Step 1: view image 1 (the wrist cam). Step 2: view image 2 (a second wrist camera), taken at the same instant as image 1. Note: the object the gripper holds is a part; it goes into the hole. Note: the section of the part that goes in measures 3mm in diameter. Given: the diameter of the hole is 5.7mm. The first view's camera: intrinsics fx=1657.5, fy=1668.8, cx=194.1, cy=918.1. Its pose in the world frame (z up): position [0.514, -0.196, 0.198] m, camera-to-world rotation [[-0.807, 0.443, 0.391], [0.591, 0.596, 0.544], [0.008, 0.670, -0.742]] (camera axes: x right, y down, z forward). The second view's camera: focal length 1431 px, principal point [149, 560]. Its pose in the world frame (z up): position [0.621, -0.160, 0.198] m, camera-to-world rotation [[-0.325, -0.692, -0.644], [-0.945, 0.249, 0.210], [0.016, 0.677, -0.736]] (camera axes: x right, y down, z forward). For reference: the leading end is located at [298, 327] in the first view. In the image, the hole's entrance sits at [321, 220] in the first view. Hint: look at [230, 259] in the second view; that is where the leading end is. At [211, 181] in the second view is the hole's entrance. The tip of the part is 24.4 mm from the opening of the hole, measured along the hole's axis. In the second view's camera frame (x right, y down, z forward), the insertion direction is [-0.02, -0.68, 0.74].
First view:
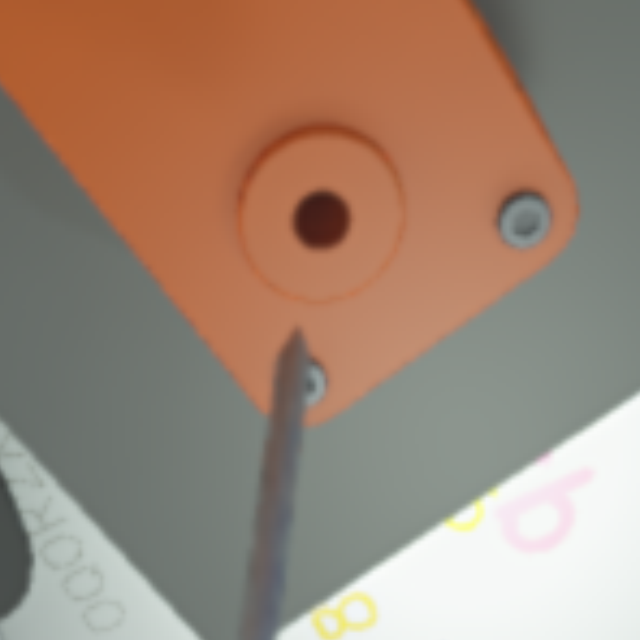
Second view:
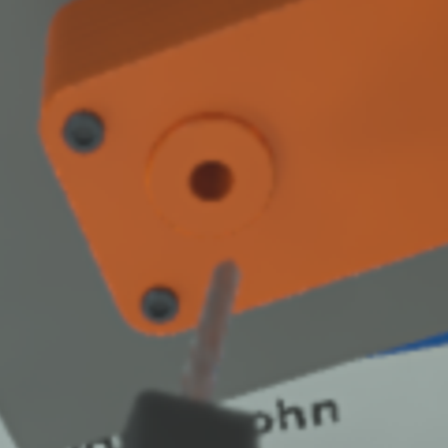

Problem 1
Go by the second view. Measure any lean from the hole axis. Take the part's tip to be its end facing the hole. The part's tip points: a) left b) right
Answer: b

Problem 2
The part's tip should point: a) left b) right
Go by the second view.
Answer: a
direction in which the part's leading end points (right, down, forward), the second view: [0.14, -0.53, 0.84]
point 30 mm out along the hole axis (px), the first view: [345, 352]

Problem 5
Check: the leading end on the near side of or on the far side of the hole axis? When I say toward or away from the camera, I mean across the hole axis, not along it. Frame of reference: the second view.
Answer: near side

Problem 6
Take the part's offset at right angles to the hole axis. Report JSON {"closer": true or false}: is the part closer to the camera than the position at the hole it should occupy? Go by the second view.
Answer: {"closer": true}
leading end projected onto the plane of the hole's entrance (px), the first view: [284, 223]
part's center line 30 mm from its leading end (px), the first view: [267, 568]

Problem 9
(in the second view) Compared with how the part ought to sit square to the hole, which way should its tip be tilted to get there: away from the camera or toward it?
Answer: Toward it

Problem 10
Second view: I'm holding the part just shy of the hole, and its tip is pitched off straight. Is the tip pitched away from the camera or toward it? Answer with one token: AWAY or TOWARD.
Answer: AWAY
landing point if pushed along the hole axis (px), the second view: [218, 155]
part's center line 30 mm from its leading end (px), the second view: [199, 376]
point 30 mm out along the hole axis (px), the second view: [224, 315]
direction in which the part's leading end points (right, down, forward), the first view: [0.11, -0.80, 0.59]
